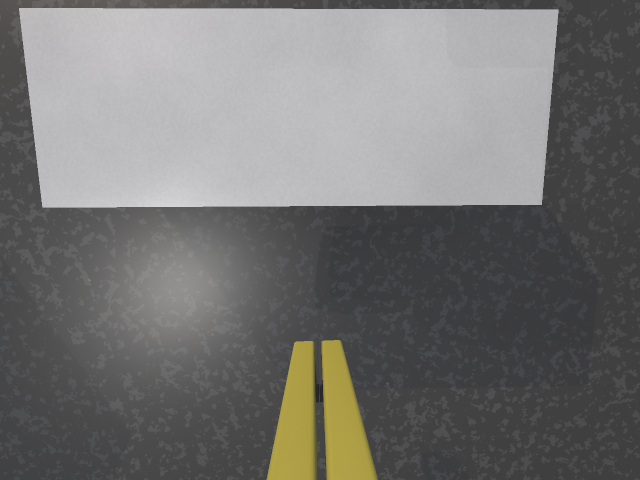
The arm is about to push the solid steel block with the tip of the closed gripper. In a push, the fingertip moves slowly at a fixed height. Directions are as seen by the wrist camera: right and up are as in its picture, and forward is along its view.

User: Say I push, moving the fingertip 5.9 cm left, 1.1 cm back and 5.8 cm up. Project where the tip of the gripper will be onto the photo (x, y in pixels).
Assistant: [114, 157]

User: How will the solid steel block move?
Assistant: It slides, and turns clockwise by about 10° (seen from above).

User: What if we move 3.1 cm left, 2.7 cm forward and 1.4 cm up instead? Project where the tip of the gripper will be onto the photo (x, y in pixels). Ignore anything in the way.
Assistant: [237, 292]

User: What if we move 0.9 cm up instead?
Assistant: [318, 319]

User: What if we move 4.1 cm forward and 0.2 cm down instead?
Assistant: [318, 326]

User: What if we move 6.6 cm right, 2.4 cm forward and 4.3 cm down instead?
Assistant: [495, 446]
